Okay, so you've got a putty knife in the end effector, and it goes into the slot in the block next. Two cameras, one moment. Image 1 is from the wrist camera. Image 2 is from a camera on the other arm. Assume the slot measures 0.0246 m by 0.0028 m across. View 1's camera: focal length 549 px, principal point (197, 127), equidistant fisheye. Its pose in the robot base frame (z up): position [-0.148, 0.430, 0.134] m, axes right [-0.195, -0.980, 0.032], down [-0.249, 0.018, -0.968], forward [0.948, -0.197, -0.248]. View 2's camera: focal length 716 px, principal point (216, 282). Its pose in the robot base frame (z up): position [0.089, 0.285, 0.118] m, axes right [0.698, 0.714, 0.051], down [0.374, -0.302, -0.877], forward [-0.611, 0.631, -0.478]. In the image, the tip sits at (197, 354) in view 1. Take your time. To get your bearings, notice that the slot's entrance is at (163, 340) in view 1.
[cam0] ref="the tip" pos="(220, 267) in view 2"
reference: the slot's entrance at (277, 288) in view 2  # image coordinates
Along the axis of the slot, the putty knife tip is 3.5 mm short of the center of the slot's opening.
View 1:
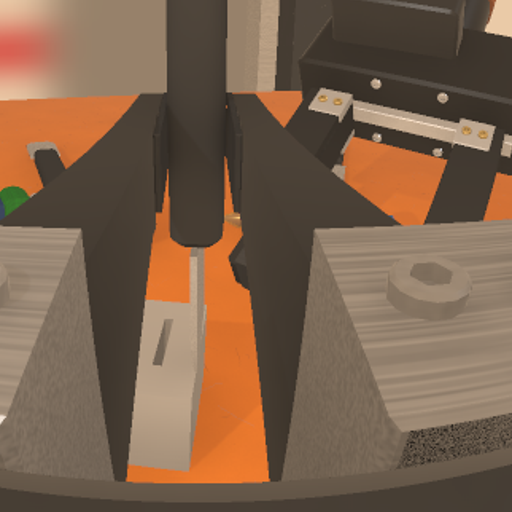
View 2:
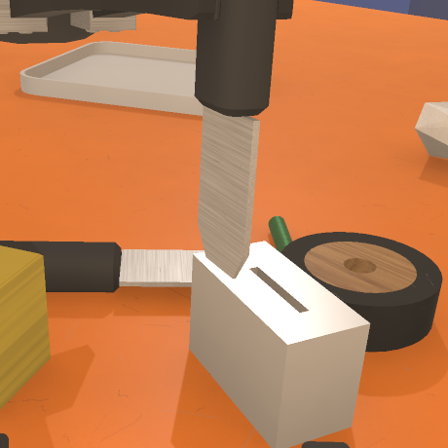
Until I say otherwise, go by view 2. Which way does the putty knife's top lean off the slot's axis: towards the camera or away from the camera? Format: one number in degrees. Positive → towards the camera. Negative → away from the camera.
-3.1
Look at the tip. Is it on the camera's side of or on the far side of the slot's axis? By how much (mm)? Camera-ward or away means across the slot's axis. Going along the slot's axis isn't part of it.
2.3 mm to the far side
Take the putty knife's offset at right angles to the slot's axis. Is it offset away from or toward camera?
Away
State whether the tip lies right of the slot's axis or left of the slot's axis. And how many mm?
14.9 mm left
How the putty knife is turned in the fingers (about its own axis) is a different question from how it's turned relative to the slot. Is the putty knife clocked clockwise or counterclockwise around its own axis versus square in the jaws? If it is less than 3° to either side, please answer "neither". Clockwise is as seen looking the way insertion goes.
clockwise
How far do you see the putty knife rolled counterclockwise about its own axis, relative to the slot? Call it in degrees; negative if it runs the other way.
0.8
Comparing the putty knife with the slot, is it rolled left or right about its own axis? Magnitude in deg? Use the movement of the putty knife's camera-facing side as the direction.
0.8° right
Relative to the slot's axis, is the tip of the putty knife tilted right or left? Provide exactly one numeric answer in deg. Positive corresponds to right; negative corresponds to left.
0.0
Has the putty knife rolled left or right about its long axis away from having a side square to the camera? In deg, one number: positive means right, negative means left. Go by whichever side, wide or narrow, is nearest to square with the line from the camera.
30.1
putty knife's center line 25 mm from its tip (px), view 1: (197, 283)
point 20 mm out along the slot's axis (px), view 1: (163, 286)
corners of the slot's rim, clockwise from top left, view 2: (248, 268), (257, 266), (309, 310), (299, 312)
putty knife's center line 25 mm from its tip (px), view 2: (226, 172)
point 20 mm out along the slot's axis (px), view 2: (285, 215)
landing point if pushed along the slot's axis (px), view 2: (219, 279)
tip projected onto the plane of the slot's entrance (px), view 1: (197, 363)
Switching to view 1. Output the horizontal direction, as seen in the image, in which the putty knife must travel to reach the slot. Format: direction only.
left
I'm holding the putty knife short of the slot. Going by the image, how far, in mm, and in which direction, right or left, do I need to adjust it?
10.2 mm, left
